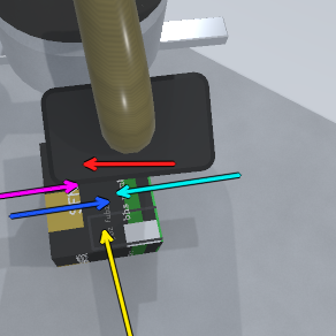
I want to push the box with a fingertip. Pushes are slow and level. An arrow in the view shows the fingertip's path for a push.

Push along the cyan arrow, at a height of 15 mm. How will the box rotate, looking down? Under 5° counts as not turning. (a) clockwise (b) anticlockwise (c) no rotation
c
